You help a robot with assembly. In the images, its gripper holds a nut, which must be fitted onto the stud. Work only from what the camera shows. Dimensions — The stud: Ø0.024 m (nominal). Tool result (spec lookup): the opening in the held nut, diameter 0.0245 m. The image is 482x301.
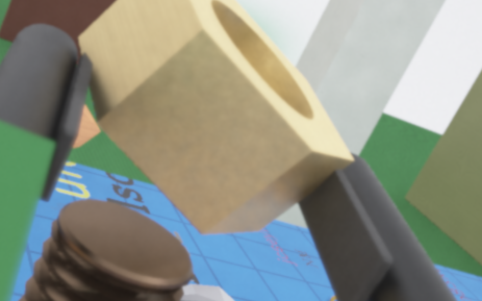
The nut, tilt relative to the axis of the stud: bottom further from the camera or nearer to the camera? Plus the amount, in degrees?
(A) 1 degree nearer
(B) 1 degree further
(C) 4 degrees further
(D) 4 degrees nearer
C
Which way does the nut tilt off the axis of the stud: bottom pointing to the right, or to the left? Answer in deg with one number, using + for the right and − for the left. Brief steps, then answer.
Bottom at (169, 137)
20 mm back along its center line: (261, 60)
If it were straight, that would be at (220, 28)
The difference has a component of 50.1 px to the right
At about 6.35 px/mm, that's 50.1 / 6.35 = 7.9 mm
Its rear end leans asin(7.9 / 20) = 23° that way, so its bottom points to the left
So: -23
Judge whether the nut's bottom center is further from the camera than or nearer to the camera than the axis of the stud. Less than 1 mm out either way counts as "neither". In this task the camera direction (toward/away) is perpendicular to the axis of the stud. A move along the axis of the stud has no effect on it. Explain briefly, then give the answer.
Bottom at (169, 137), stud at (128, 236)
Gap along the axis ≈ 14.2 mm
Pushed straight on, it lands at (135, 209)
Its miss has a component of 27.2 px further from the camera
Scale that way ≈ 2.44 px/mm
Offset = 27.2 / 2.44 = 11.1 mm
So: Further
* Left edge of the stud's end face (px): (66, 206)
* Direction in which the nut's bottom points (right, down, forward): [-0.71, 0.61, 0.34]
